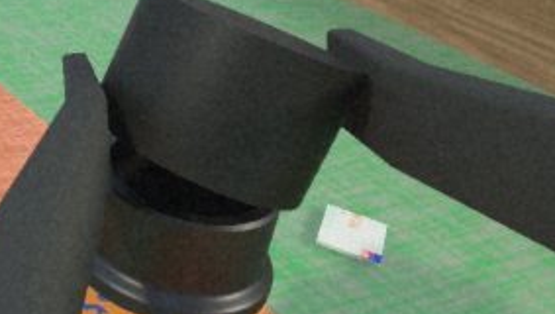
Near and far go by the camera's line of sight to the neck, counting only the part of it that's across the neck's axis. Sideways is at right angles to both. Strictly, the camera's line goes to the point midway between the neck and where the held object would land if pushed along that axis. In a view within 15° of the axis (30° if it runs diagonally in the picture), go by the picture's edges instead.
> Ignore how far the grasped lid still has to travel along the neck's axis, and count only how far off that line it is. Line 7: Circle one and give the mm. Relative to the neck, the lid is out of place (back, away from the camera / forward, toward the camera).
Forward, toward the camera, 7.9 mm
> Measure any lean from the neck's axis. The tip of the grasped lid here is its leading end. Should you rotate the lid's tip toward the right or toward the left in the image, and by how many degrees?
Toward the right, 11°
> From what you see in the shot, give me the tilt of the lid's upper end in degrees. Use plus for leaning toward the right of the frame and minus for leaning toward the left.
11°
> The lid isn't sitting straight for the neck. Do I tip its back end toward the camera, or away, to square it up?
Toward
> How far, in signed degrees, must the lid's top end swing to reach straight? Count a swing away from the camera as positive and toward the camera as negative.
-15°
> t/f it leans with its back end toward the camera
false
